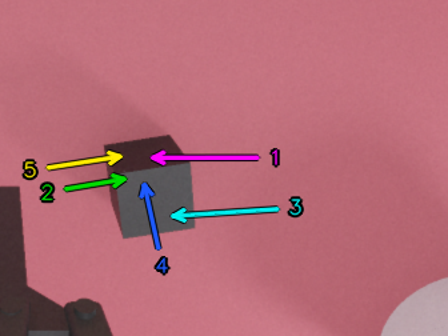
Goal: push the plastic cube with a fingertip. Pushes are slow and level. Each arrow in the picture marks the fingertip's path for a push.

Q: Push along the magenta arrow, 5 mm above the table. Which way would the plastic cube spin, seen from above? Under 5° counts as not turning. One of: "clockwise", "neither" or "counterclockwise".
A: counterclockwise
